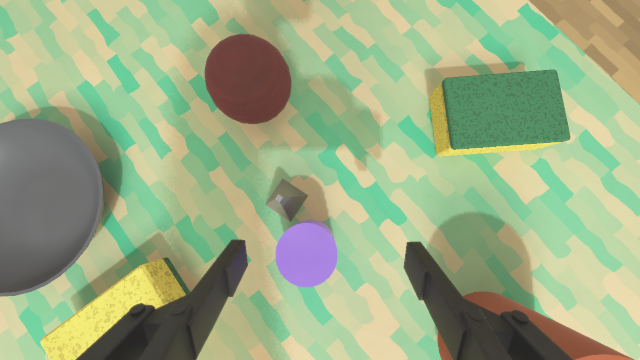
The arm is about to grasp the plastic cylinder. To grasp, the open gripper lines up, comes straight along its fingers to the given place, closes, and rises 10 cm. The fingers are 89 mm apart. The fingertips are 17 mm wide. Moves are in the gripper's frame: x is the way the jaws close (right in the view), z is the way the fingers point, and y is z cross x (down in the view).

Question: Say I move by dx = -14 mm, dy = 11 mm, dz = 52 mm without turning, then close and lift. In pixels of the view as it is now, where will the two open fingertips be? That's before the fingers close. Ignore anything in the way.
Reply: (251, 225) and (364, 226)

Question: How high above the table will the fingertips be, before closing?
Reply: 39 mm

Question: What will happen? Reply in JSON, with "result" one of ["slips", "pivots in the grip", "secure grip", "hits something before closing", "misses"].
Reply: {"result": "secure grip"}
